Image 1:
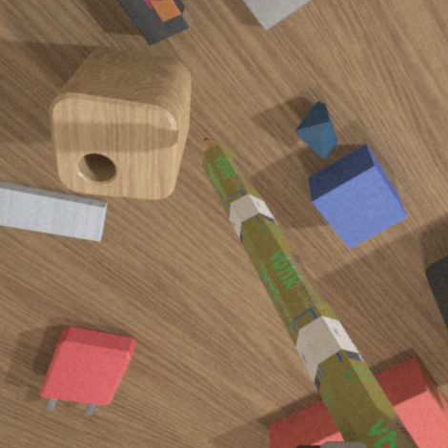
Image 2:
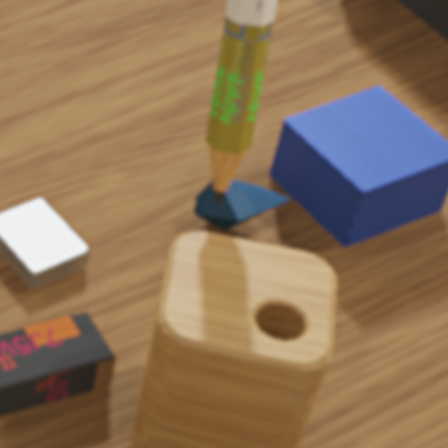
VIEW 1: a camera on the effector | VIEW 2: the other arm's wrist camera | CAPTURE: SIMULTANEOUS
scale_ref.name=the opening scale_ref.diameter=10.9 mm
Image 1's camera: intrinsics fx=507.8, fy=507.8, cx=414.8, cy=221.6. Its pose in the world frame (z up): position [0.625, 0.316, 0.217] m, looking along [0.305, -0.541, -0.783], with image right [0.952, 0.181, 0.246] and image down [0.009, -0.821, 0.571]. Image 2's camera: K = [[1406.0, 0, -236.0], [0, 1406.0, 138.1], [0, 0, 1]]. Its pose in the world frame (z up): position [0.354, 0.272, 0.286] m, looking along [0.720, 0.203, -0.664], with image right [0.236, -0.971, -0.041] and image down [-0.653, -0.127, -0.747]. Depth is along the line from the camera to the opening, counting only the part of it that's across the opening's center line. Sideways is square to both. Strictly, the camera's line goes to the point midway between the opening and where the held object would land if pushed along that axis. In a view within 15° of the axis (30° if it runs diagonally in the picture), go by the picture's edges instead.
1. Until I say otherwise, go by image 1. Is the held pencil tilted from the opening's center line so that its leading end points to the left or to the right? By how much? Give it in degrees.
16 deg left

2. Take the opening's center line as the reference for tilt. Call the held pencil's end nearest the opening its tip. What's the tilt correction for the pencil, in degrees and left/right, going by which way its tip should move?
16° right

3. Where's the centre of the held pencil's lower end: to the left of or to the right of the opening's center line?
right

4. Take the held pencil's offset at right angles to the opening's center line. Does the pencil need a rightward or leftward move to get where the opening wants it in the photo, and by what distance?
Leftward, 28 mm

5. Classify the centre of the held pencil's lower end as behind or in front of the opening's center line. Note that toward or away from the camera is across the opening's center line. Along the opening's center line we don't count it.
in front

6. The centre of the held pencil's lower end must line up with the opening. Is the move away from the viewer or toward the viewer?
away
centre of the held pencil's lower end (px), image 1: (205, 138)
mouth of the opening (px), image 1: (96, 168)
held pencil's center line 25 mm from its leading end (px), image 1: (225, 173)
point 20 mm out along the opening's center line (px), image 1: (80, 201)
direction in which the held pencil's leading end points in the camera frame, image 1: [-0.52, -0.54, 0.67]
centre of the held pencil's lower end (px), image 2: (218, 202)
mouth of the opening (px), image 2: (280, 320)
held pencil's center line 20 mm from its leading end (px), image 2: (231, 126)
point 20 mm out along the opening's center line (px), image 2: (300, 256)
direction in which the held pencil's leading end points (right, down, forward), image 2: [-0.02, 0.91, 0.42]
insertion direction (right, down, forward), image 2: [0.04, 0.75, 0.66]
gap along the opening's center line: 0 mm
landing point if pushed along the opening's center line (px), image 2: (217, 203)
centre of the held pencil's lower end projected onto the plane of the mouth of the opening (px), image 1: (205, 138)

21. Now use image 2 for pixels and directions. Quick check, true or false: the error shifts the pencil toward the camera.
False

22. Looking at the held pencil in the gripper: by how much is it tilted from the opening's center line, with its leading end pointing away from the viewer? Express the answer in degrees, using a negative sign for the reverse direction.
-17

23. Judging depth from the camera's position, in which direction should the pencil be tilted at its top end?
Toward the camera's position
